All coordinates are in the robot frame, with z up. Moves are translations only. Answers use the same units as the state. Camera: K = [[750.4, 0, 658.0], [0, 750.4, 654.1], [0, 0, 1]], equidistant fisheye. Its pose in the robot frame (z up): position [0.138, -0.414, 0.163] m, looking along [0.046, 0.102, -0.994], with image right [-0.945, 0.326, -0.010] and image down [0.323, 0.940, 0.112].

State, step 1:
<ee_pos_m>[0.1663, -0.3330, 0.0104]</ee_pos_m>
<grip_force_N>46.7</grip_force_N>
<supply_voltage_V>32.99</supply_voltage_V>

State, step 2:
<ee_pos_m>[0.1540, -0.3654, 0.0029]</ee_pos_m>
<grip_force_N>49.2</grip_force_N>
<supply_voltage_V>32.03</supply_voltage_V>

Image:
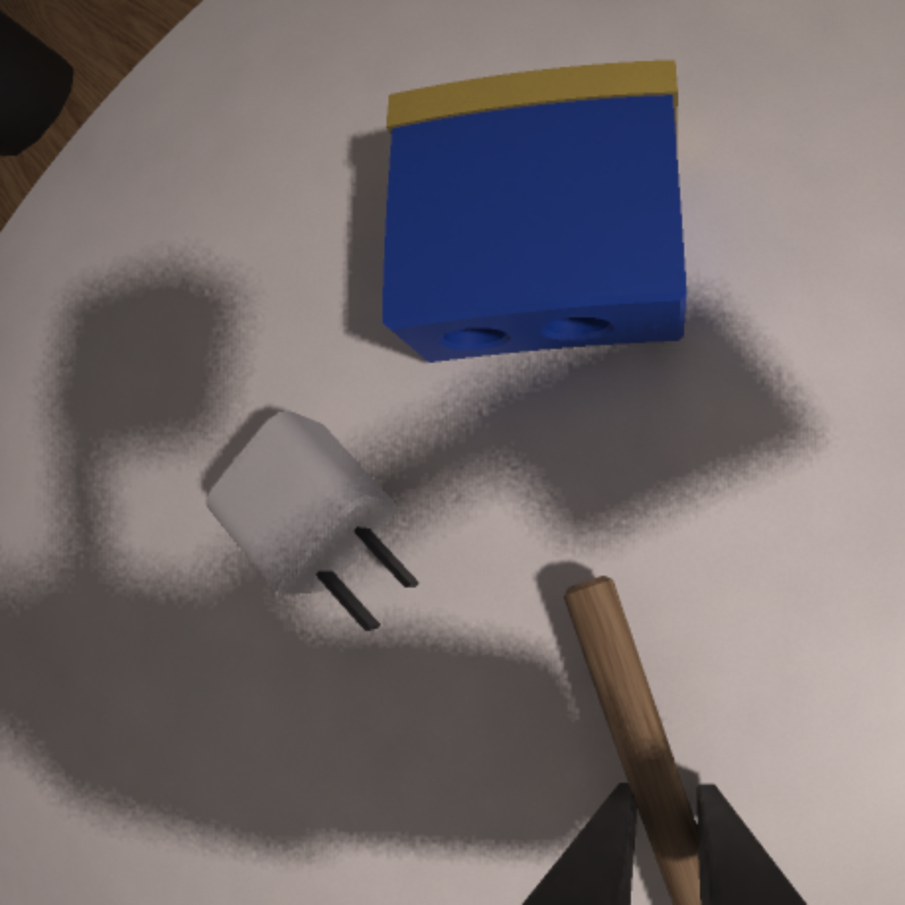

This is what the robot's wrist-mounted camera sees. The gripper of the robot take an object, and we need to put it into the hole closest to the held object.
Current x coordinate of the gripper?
0.1540
